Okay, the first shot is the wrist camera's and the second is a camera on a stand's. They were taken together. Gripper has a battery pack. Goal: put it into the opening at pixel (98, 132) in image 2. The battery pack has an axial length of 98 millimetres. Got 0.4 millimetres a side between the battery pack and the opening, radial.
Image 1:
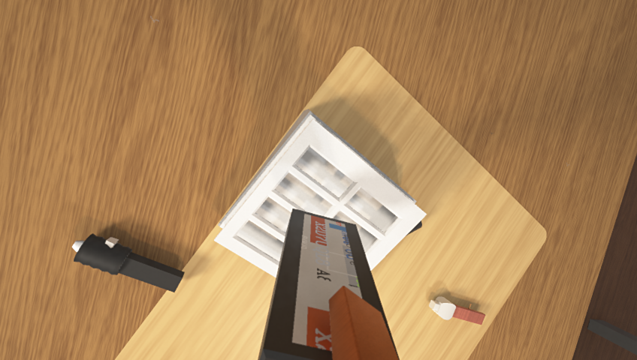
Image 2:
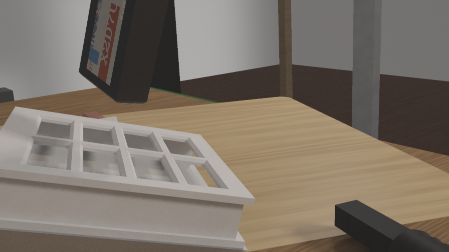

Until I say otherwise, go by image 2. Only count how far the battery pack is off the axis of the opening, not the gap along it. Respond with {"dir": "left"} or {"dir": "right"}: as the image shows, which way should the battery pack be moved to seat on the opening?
{"dir": "left"}
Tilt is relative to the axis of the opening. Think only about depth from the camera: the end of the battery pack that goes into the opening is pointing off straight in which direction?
Away from the camera
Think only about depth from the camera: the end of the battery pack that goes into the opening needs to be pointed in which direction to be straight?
Toward the camera
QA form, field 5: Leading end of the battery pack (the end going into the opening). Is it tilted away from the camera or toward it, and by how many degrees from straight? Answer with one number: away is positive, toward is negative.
7.1°
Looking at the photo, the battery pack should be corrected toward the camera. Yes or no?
No
